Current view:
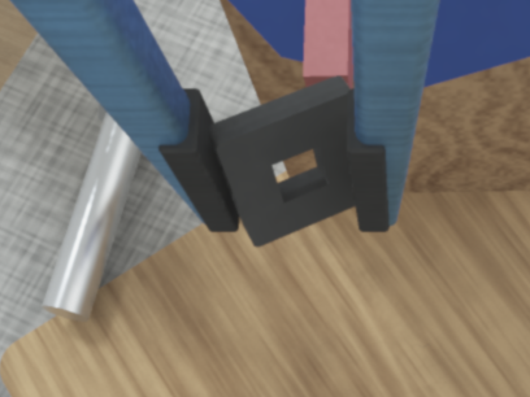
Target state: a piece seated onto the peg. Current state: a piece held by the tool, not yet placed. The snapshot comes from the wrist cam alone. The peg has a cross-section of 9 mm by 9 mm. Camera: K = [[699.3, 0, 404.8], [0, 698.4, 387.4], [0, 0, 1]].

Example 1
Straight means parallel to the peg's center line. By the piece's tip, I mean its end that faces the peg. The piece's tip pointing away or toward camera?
away
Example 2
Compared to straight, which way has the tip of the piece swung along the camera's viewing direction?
Away from the camera
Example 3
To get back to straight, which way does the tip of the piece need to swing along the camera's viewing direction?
Toward the camera
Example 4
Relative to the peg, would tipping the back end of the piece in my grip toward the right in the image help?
No
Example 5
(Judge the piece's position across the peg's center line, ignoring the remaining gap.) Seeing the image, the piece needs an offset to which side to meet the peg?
The right
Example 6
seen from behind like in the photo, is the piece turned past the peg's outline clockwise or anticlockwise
clockwise
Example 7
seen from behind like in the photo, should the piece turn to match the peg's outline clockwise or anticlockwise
anticlockwise
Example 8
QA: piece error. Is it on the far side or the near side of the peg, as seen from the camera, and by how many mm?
Near side, 3 mm
